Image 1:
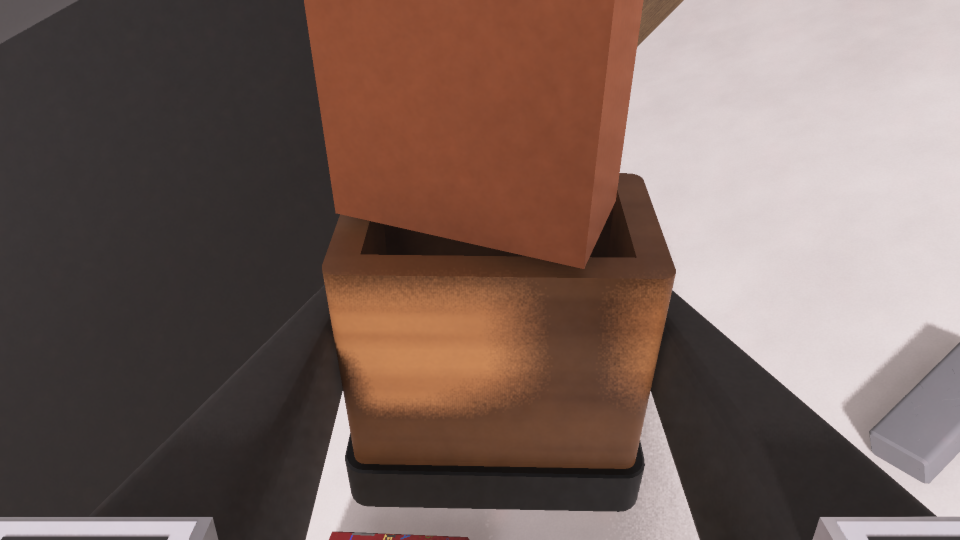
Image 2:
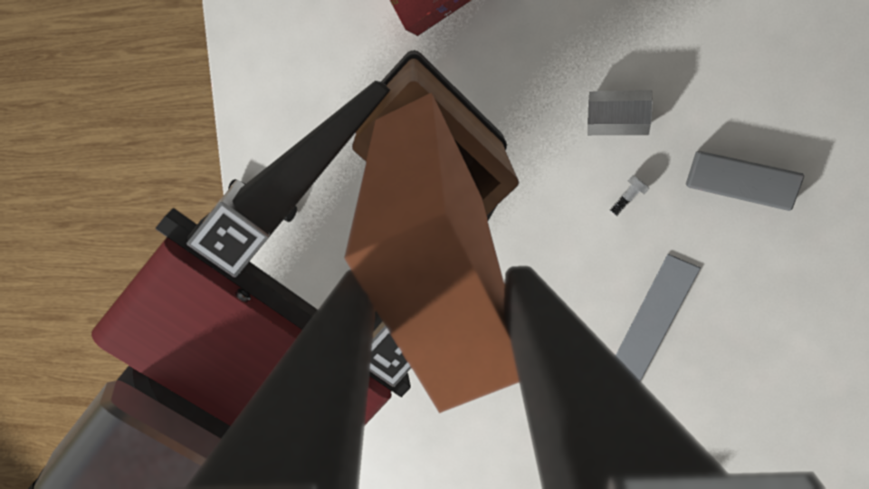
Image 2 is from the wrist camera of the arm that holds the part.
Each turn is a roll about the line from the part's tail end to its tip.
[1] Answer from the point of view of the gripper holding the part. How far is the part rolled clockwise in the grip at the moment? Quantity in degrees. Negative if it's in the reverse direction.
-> -25
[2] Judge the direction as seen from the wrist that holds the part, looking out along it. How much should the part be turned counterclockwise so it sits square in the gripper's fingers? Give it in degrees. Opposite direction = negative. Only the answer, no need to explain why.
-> -25
